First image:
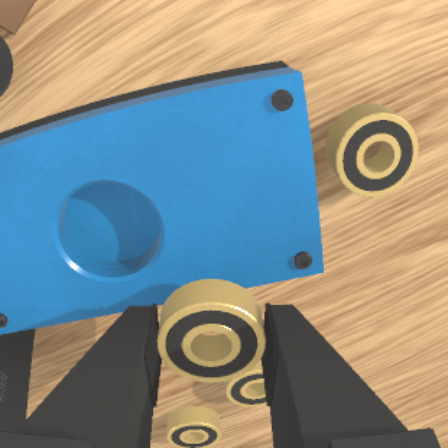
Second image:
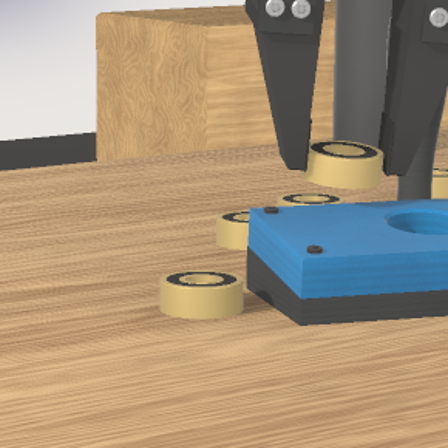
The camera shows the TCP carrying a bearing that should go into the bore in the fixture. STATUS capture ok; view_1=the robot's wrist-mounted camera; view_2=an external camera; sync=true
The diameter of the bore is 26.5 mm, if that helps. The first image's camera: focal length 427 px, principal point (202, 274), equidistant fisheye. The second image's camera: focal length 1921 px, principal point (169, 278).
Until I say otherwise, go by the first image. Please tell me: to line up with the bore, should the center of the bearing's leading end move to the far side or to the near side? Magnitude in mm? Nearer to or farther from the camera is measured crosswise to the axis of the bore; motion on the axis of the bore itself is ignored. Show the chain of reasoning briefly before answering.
The first image: leading end at (211, 321), bore at (107, 234)
The second image: leading end at (341, 178), bore at (428, 221)
Let g be the gap along the axis, d the offset away from the first image's camera, and s the offset to the right in the first image
s ≈ 28.0 mm
In the first image it looks 12.0 mm out along the axis: 0.48 g + 0.84 d - 0.24 s = 12.0
In the second image it looks 12.0 mm out along the axis: 0.96 g + 0.29 d - 0.02 s = 12.0
Solving: g = 7.7 mm, d = 17.9 mm
So: 17.9 mm to the near side
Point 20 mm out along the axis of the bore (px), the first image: (92, 278)
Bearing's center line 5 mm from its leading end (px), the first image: (211, 333)
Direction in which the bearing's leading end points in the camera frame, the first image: [0.01, -0.55, 0.84]
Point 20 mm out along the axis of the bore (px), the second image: (432, 160)
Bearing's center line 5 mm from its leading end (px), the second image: (342, 163)
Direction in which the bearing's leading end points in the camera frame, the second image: [-0.08, 0.95, 0.30]
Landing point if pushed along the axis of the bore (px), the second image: (339, 201)
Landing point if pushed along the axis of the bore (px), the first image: (209, 303)
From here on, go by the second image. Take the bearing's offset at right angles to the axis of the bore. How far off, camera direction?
16.4 mm too far from the camera.
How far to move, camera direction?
16.4 mm toward the camera.
